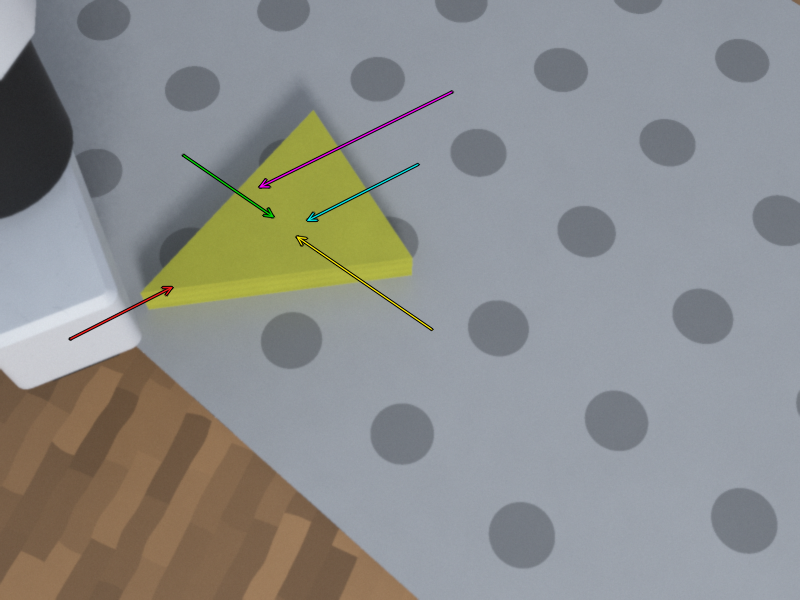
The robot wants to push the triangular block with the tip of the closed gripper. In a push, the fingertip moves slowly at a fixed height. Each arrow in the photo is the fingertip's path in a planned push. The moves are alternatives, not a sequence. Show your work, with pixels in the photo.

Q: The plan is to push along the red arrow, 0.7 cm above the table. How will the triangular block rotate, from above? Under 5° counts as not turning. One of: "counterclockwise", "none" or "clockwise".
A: Center of mass: (291, 226)
Path: (70, 338) to (171, 287)
The line of the push goes through the center of mass.
That leaves almost no lever to turn it.
Answer: none

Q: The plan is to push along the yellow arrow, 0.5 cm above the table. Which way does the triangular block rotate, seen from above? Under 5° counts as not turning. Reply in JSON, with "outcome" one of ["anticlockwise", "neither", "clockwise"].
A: Center of mass: (291, 226)
Path: (431, 329) to (297, 237)
Looking along the push, its line passes 0.1 cm left of the center of mass.
The fingertip meets that side 45° from head-on, so it slides along it, and the force ends up right of the center of mass.
That turns it counterclockwise.
Answer: {"outcome": "anticlockwise"}

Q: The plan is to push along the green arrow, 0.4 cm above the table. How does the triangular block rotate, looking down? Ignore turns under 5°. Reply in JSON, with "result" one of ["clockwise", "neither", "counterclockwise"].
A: Center of mass: (291, 226)
Path: (183, 155) to (272, 216)
The line of the push goes through the center of mass.
That leaves almost no lever to turn it.
Answer: {"result": "neither"}
